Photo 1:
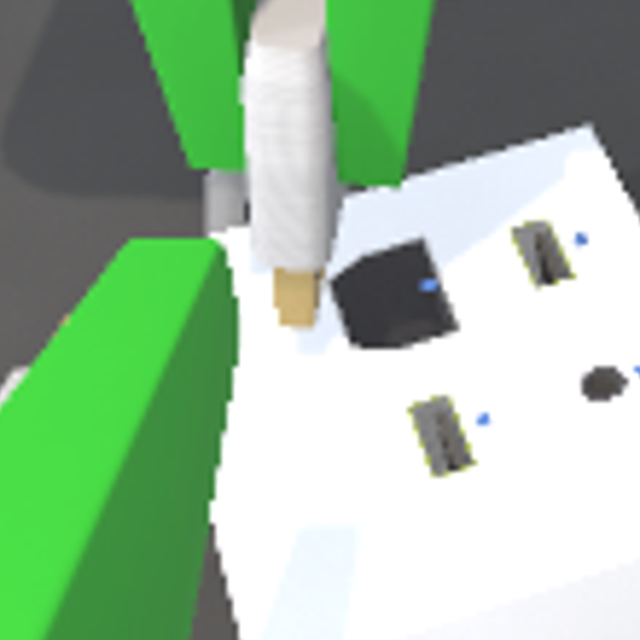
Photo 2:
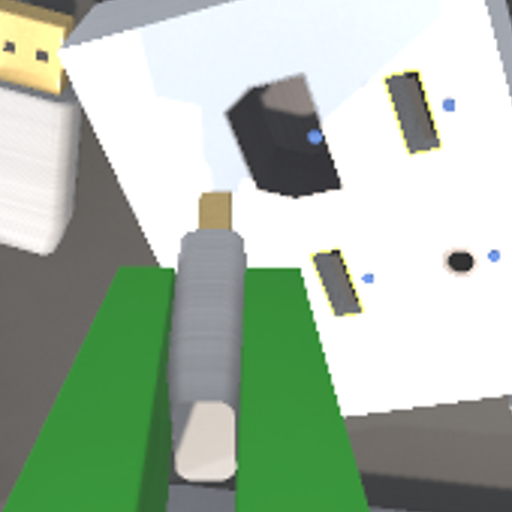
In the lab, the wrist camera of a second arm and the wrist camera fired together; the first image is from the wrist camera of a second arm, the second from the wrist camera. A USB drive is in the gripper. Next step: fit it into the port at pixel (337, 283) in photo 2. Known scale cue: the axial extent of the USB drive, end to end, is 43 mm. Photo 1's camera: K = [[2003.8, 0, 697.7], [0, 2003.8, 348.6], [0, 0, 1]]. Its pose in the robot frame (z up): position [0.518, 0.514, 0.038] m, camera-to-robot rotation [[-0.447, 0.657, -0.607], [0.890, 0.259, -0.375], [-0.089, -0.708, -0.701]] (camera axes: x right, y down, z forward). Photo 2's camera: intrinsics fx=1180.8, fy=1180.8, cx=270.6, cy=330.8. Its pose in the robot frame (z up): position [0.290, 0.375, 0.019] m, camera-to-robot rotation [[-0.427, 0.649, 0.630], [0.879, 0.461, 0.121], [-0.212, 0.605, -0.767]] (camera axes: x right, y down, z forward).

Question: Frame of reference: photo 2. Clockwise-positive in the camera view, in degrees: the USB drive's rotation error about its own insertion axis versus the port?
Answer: 21°
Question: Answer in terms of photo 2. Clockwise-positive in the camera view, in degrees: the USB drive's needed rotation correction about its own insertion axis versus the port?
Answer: -21°
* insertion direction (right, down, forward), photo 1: [0.09, 0.71, 0.70]
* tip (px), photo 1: [302, 291]
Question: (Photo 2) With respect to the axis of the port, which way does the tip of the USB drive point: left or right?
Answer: left
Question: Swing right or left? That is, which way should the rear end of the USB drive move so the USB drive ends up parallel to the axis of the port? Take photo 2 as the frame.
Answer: left
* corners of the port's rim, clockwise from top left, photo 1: [409, 406], [447, 394], [474, 465], [434, 478]
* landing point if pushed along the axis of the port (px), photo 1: [321, 351]
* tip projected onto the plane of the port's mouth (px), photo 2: [233, 188]
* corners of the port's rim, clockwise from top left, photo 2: [310, 254], [339, 249], [363, 312], [335, 316]
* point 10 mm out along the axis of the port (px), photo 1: [425, 375]
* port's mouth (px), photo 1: [441, 435]
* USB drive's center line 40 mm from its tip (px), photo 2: [205, 423]
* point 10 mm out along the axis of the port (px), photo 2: [326, 321]
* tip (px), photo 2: [217, 223]
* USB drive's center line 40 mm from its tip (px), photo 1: [293, 29]
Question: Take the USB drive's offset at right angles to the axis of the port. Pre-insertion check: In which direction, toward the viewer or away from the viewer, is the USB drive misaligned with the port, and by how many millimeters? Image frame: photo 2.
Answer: Toward the viewer, 9.9 mm
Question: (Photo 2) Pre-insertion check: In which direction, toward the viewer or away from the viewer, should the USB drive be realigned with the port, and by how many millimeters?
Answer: Away from the viewer, 9.9 mm
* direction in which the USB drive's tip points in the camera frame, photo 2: [0.00, -0.66, 0.75]
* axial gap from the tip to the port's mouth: 9.9 mm
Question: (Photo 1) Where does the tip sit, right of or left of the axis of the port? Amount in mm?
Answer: left, 10.8 mm
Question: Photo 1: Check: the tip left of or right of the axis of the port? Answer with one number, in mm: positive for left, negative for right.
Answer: +10.8
